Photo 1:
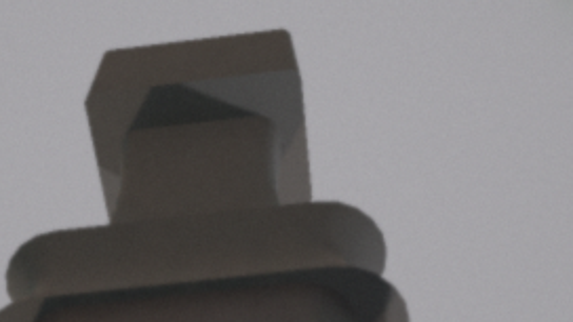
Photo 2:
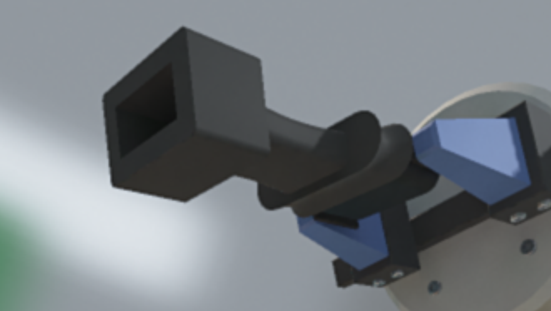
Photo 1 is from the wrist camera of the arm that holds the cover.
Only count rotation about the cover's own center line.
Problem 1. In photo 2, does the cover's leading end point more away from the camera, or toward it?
toward

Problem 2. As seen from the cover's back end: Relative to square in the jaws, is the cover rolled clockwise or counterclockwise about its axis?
counterclockwise
